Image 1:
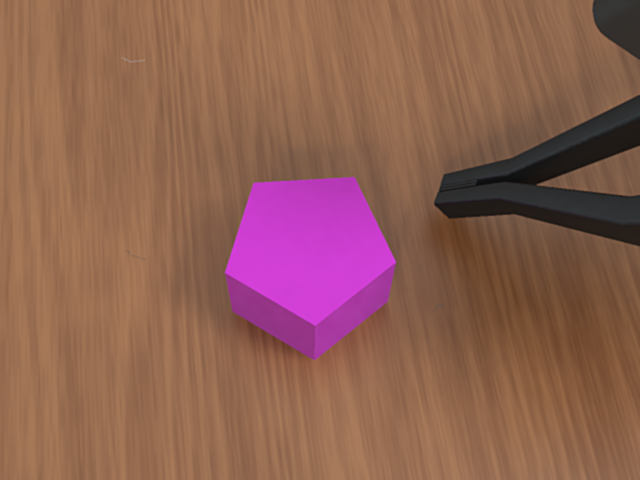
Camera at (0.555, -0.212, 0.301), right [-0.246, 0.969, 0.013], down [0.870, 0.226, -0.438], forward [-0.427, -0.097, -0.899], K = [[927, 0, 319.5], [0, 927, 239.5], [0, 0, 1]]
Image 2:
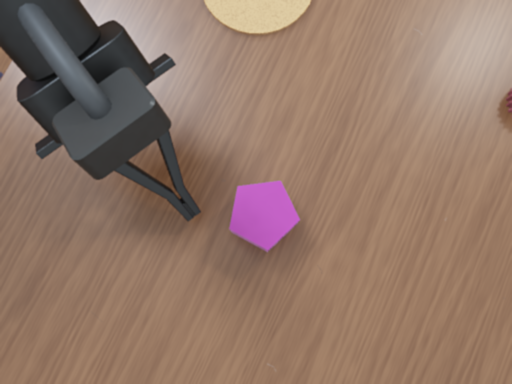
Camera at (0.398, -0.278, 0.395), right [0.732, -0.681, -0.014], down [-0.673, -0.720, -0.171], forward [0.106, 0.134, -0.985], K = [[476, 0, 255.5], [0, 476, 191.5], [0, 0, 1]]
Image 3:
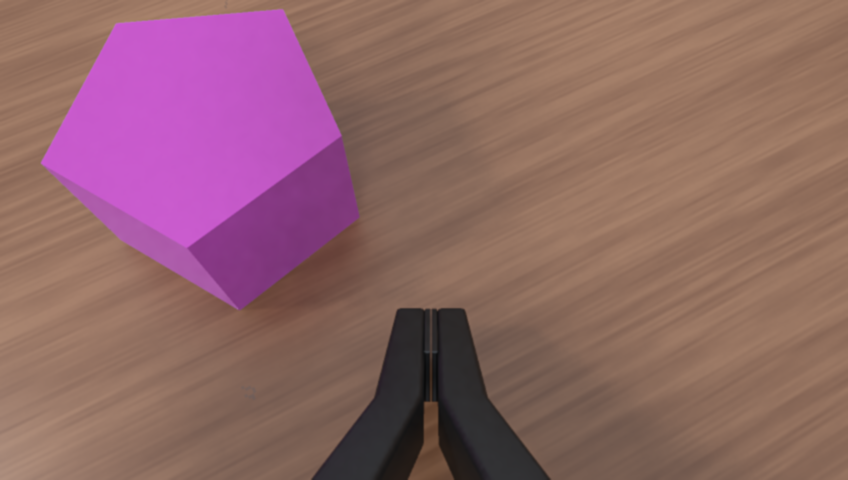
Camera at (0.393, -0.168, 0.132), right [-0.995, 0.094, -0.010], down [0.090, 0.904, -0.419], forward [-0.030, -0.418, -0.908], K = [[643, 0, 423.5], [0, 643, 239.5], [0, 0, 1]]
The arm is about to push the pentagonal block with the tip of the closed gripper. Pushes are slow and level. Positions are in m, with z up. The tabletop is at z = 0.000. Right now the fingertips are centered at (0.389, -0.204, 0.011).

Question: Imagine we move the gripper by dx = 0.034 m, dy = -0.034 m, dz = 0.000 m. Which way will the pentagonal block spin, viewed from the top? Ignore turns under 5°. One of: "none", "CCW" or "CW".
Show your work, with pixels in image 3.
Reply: The push goes from (431, 331) to (259, 192).
In image 3, it goes mostly left.
The center of mass is at (220, 157). Projected to the push's height, it's at (228, 170).
The push's line passes through the center of mass.
Pushing left, through the center of mass, slides it with almost no turn.
Answer: none
